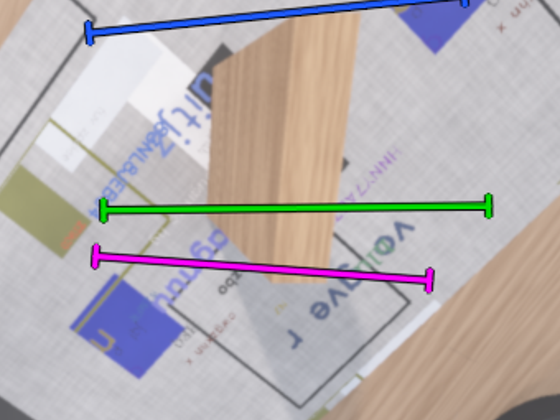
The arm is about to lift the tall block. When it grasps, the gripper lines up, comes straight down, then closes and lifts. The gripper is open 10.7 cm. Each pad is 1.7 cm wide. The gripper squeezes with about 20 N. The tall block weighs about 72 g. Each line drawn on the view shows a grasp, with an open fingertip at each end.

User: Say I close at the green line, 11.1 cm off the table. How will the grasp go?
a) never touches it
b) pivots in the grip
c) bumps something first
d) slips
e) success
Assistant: e
